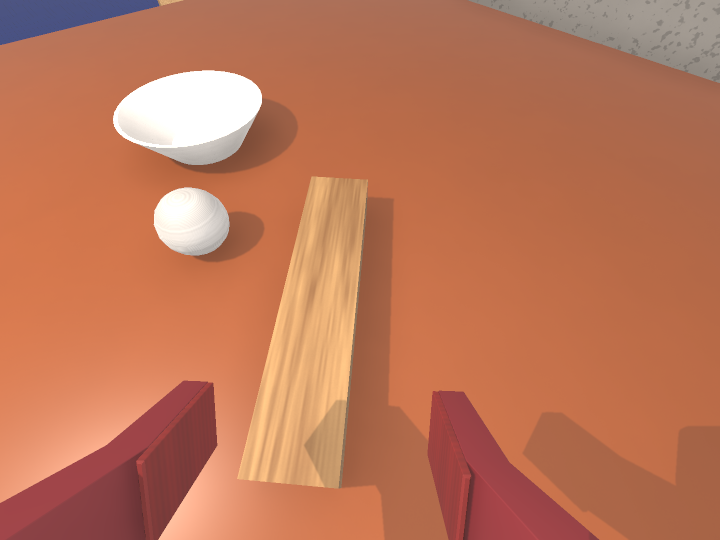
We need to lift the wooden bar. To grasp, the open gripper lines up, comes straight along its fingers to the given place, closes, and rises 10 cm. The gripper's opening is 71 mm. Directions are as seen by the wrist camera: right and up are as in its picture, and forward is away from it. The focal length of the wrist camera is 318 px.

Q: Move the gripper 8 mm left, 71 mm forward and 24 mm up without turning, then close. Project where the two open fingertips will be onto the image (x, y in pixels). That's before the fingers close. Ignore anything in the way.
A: (259, 312) and (387, 317)

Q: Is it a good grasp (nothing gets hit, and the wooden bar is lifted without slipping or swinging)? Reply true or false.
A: false
